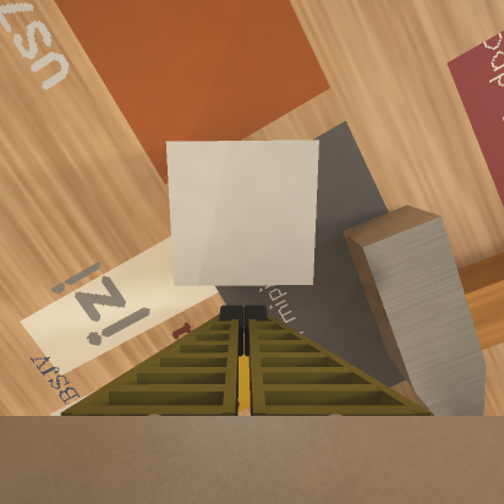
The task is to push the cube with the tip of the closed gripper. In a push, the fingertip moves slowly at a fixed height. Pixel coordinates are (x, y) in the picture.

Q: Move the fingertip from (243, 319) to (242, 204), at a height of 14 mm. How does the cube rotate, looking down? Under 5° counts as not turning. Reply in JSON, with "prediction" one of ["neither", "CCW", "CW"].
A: {"prediction": "neither"}
